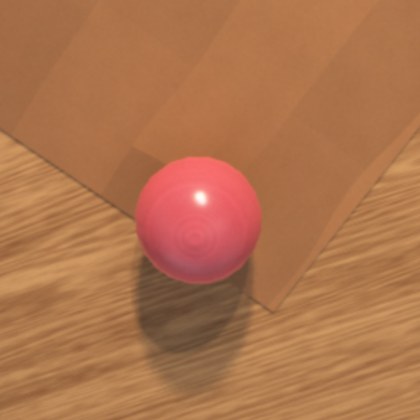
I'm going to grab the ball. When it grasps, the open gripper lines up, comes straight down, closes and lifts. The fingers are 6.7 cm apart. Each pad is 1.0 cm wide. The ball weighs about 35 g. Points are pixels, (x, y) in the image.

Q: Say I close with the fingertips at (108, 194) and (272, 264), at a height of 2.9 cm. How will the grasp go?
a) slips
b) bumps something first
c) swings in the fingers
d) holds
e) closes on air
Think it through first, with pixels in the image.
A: Way in: clear.
The fingers overlap it by 1.9 cm from their tips.
Width at the pads: 4.5 cm
Once gripped, the pads press on it about 10° from head-on.
Weight: about 35 g
Center of mass: (198, 220), 0.3 cm horizontally from the middle of where it's gripped
The pads can hold that.
Answer: d
